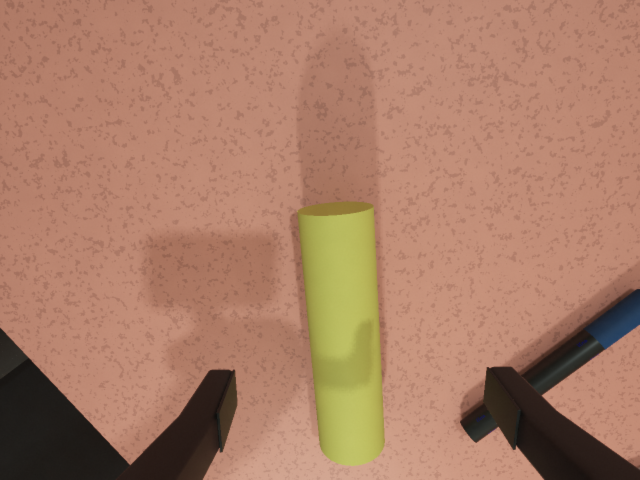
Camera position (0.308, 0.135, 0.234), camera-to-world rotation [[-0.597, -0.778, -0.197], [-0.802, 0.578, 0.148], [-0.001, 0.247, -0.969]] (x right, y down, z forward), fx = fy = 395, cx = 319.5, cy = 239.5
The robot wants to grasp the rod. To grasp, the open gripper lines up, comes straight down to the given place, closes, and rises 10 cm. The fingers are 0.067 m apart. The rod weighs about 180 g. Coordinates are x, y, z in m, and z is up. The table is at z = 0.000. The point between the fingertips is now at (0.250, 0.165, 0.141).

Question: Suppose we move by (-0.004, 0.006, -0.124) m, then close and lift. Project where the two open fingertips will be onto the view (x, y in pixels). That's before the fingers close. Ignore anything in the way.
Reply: (277, 267) and (393, 265)

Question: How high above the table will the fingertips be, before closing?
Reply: 0.017 m

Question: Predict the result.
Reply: It's held firmly, and lifts cleanly.

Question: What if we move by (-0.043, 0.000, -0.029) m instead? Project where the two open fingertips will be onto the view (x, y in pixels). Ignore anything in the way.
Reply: (328, 421) and (513, 419)

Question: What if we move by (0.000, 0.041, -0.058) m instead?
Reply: (191, 354) and (348, 352)

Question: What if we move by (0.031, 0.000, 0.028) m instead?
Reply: (97, 360) and (458, 356)

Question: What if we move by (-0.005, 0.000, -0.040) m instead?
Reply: (267, 332) and (448, 330)

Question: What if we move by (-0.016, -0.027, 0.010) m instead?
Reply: (355, 399) and (630, 396)

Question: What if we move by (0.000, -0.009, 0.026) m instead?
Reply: (245, 439) and (574, 436)
